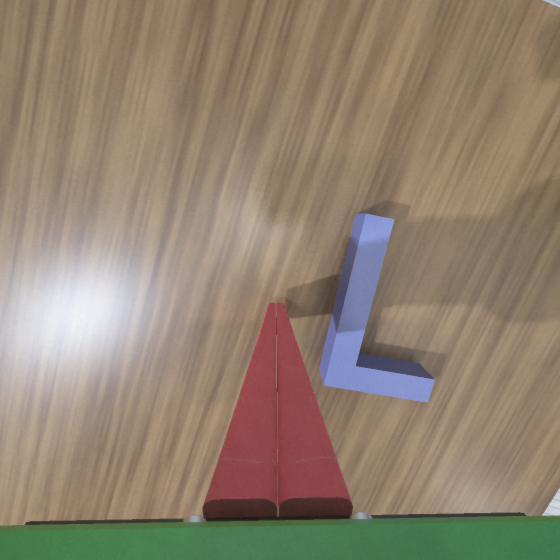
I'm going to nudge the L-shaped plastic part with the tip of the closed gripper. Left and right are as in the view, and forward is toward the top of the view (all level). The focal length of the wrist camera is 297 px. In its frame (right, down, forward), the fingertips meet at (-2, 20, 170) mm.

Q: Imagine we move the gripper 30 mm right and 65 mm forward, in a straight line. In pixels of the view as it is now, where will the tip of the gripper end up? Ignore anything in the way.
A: (333, 197)

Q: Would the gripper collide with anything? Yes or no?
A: No

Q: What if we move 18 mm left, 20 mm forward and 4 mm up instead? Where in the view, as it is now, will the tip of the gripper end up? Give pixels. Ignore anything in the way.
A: (244, 283)
